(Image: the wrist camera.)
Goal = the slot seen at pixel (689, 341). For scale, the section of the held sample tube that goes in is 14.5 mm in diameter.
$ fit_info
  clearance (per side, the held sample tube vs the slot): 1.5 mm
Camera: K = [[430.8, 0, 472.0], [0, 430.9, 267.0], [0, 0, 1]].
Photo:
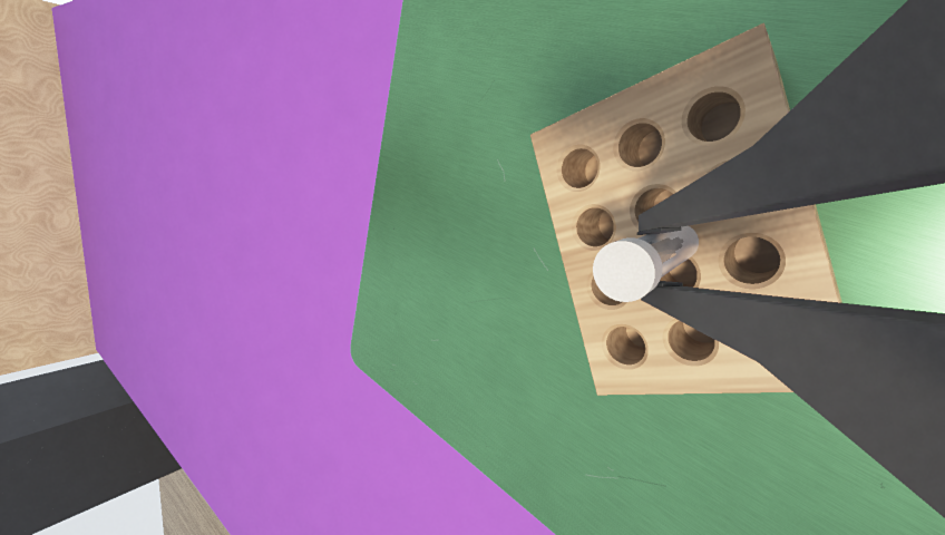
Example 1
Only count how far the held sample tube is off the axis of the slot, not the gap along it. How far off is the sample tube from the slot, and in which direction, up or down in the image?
40.0 mm up
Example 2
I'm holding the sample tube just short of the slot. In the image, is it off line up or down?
up
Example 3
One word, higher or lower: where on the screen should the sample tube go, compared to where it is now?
lower
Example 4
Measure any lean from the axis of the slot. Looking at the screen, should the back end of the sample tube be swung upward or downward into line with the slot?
upward
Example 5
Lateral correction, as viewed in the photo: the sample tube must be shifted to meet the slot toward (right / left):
Right
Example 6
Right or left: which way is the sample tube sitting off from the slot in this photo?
left
